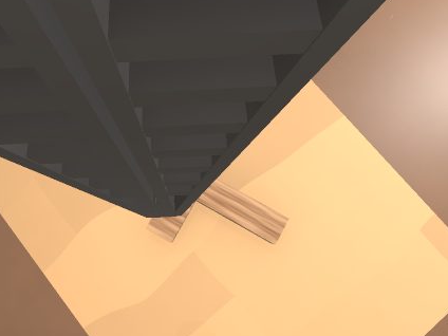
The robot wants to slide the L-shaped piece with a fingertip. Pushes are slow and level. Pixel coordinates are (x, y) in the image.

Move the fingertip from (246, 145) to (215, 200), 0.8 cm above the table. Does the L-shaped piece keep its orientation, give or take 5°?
Yes

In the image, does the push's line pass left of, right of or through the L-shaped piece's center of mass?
Through it

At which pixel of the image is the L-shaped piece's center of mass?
(211, 205)

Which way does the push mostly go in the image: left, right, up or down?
down
